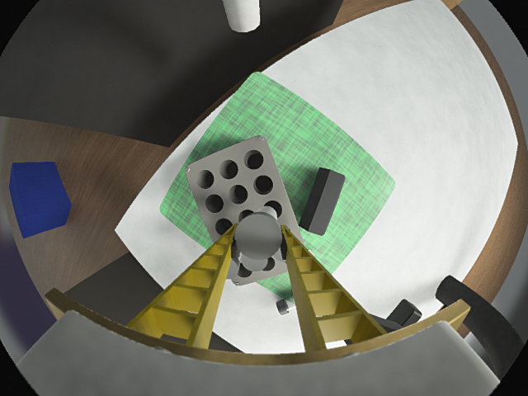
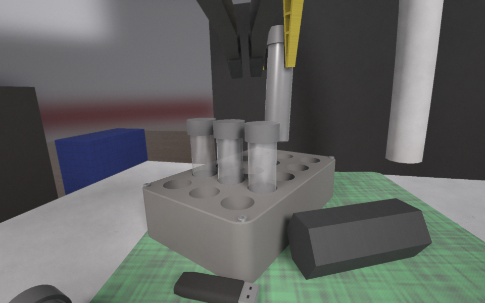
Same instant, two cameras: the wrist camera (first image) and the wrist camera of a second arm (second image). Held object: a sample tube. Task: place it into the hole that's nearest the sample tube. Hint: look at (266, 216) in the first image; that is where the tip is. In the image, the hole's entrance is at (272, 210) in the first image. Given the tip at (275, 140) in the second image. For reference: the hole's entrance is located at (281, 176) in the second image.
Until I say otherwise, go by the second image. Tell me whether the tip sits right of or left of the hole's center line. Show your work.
Tip at (275, 140), hole at (281, 176)
Gap along the axis ≈ 30.7 mm
Pushed straight in, it lands at (275, 174)
Its miss has a component of 5.8 px left
Scale that way ≈ 1.14 px/mm
Offset = 5.8 / 1.14 = 5.1 mm
Answer: left
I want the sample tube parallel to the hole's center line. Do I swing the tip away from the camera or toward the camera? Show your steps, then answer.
If it were straight, the sample tube would be seen about 79° from end-on
It's seen about 85° from end-on
Its rear end leans 85 - 79 = 6° away from the camera, so its tip points toward the camera
Answer: away
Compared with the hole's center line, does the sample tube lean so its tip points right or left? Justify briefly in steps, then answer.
Tip at (275, 140)
50 mm back along its center line: (279, 81)
If it were straight, that would be at (276, 81)
The difference has a component of 2.7 px right
At about 1.21 px/mm, that's 2.7 / 1.21 = 2.2 mm
Its rear end leans asin(2.2 / 50) = 3° that way, so its tip points left
Answer: left
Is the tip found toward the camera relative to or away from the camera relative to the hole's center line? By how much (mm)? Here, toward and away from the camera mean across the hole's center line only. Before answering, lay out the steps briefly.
Tip at (275, 140), hole at (281, 176)
Gap along the axis ≈ 30.7 mm
Pushed straight in, it lands at (275, 174)
Its miss has a component of 1.8 px away from the camera
Scale that way ≈ 0.37 px/mm
Offset = 1.8 / 0.37 = 4.9 mm
Answer: away, 4.9 mm
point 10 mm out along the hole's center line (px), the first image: (272, 211)
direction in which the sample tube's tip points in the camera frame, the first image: [0.06, -0.03, 1.00]
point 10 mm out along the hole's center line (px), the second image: (281, 165)
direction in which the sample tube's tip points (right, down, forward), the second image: [-0.04, 0.99, 0.14]
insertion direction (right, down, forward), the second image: [0.02, 0.97, 0.23]
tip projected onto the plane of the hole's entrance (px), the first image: (266, 210)
